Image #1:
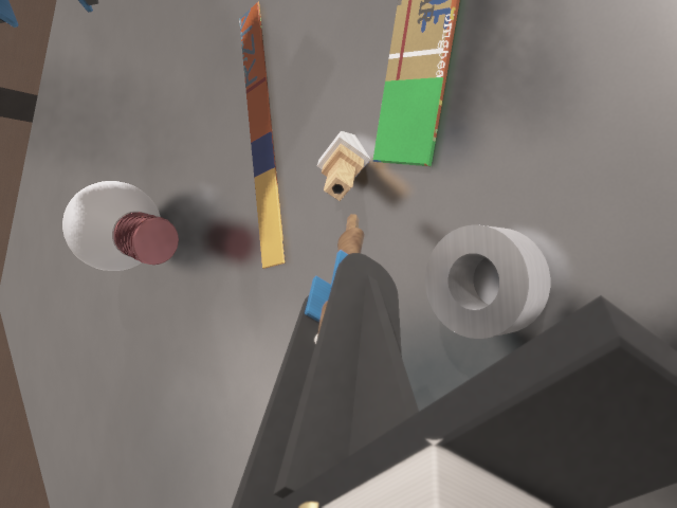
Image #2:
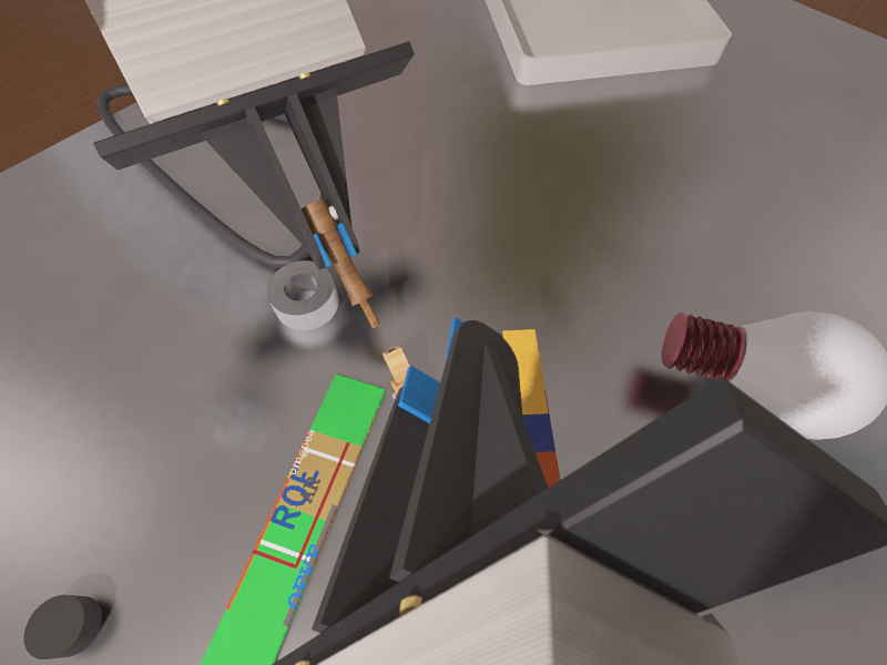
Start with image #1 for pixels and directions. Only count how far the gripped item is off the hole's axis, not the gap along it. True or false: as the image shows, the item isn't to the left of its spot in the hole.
True

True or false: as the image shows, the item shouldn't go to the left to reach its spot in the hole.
False

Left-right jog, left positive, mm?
7.1 mm

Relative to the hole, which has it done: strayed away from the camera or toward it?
away

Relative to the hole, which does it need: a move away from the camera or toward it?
toward

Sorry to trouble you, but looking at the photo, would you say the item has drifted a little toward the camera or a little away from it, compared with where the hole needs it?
away

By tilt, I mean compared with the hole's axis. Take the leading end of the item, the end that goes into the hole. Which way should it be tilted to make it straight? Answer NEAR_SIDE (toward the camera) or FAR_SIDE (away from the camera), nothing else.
NEAR_SIDE

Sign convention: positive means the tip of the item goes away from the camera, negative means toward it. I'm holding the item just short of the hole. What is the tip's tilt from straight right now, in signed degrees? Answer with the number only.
2
